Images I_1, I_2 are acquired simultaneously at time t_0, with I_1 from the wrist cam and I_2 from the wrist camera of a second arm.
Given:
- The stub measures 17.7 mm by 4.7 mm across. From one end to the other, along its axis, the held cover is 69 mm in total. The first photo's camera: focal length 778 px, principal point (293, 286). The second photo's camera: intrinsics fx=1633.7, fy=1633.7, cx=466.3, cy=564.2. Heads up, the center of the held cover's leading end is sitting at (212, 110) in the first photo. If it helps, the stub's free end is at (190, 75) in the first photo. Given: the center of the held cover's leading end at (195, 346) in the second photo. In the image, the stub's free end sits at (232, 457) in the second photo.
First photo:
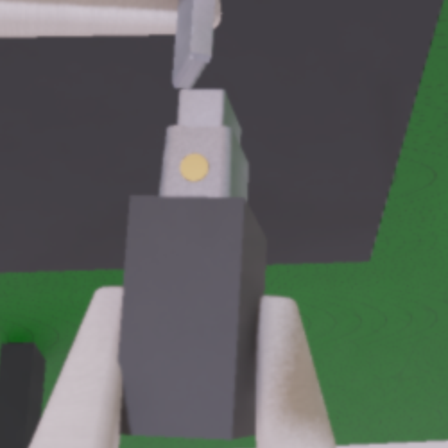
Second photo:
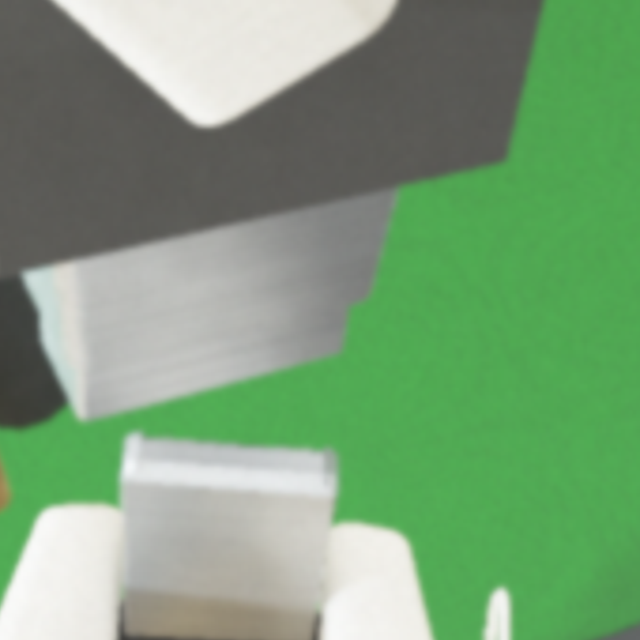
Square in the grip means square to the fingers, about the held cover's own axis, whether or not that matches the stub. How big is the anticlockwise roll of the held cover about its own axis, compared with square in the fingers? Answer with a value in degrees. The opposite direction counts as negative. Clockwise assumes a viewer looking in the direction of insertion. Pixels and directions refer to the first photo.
12
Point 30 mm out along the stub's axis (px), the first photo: (182, 207)

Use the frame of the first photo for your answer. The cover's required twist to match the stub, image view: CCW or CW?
CW

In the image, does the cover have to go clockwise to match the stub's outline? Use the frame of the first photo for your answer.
Yes.
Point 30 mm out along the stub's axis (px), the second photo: (251, 190)

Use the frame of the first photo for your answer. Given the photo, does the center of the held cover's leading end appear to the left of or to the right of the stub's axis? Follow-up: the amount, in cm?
Right, 0.51 cm

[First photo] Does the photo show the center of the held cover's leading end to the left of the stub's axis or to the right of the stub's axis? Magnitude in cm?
Right, 0.51 cm
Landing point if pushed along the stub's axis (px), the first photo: (214, 72)
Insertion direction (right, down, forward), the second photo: [-0.16, 0.56, 0.81]
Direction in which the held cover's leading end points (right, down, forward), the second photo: [-0.16, 0.56, 0.81]
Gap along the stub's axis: 0.85 cm

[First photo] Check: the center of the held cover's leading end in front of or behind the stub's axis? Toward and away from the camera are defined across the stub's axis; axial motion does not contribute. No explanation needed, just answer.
In front
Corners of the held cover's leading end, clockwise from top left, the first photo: (179, 88), (224, 88), (241, 129), (201, 128)
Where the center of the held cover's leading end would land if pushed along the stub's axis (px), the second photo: (193, 413)
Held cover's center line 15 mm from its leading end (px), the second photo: (200, 209)
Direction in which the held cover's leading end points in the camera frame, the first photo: [0.04, -0.99, 0.16]

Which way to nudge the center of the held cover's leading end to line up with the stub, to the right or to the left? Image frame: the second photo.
Right

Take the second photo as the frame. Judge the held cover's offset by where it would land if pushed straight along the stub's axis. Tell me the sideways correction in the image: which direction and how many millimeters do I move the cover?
Right, 3.5 mm
